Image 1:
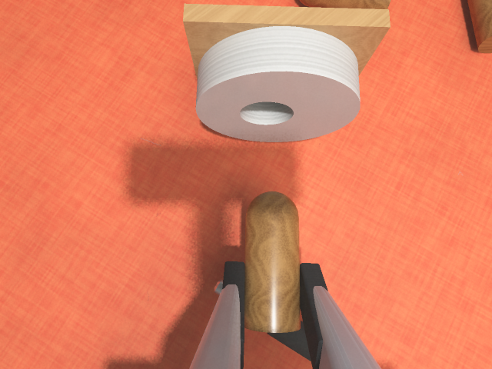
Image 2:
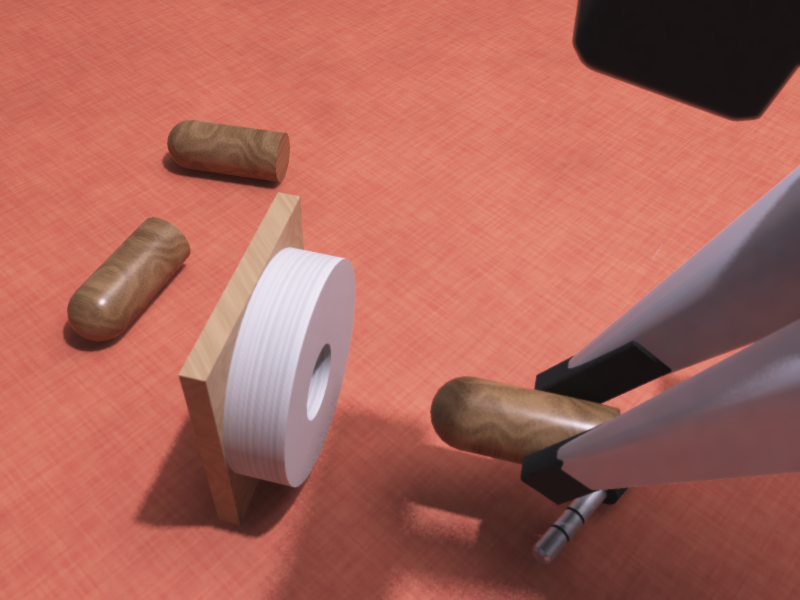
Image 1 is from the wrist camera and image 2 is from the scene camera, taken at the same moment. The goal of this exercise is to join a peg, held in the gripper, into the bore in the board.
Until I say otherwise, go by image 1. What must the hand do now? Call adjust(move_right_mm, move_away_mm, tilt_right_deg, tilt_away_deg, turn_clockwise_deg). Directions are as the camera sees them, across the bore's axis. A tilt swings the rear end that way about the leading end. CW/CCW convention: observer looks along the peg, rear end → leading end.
adjust(-2.5, -3.3, 0, 0, 0)
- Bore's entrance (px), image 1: (266, 114)
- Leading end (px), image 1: (272, 192)
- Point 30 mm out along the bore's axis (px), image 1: (265, 186)
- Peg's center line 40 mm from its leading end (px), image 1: (271, 299)
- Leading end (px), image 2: (431, 405)
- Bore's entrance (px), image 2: (319, 381)
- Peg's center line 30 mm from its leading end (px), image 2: (539, 429)
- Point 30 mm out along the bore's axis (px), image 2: (425, 405)
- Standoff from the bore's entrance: 31 mm
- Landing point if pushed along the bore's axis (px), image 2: (322, 380)
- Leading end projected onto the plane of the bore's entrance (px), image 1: (272, 117)
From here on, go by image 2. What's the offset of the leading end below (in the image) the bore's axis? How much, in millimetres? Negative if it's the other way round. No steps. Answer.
0
